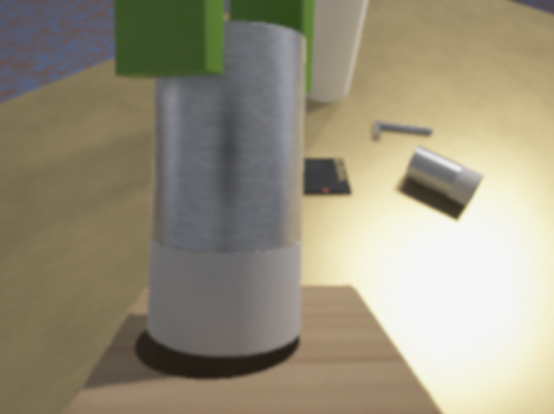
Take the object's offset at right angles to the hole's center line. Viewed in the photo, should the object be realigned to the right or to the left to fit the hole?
Left
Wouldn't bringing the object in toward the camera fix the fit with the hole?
Yes
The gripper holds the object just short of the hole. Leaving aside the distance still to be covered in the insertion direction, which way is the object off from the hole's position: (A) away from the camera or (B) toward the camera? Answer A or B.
A
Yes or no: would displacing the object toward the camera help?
Yes
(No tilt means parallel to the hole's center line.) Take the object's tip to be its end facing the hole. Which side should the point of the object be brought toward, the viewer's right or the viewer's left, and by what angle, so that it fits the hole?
The viewer's right, 2.5°
